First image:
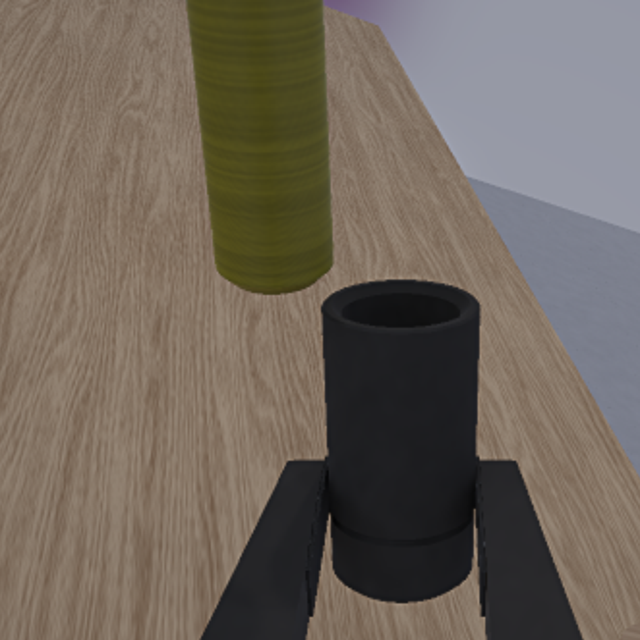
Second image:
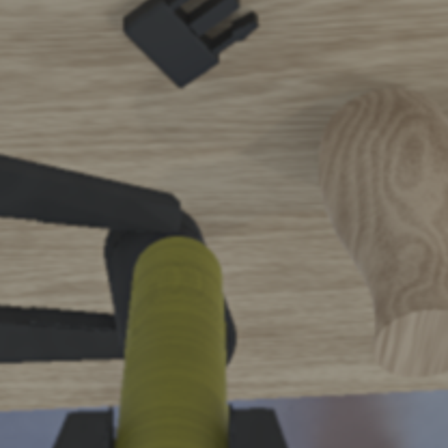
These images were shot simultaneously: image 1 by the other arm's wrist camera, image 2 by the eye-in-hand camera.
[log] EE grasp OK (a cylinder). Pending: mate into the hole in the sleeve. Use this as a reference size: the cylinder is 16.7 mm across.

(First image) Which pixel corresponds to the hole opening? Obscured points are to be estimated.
(400, 303)
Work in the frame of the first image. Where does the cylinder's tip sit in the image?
(275, 274)
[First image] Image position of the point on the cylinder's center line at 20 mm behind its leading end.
(265, 136)
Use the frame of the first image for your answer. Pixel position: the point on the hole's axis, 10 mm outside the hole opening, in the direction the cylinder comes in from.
(400, 237)
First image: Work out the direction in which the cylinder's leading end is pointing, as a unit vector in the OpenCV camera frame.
[-0.01, 0.81, 0.59]
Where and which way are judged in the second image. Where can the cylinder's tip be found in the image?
(178, 273)
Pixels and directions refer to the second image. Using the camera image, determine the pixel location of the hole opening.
(179, 343)
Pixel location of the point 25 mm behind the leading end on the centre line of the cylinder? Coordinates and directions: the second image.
(176, 335)
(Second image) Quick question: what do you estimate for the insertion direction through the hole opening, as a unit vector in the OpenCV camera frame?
[-0.12, -0.52, 0.84]
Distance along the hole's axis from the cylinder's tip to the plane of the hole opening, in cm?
0.5 cm
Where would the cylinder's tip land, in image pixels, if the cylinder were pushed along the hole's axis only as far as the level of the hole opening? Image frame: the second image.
(174, 261)
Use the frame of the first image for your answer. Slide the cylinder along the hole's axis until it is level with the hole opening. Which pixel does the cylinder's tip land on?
(278, 309)
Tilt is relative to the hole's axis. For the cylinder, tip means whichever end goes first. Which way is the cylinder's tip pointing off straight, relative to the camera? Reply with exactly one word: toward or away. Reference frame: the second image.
away
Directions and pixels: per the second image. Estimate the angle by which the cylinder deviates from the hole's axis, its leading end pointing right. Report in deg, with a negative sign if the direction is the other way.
8
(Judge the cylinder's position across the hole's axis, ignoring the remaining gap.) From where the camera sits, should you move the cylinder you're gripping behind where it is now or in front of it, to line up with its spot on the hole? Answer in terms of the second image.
Behind
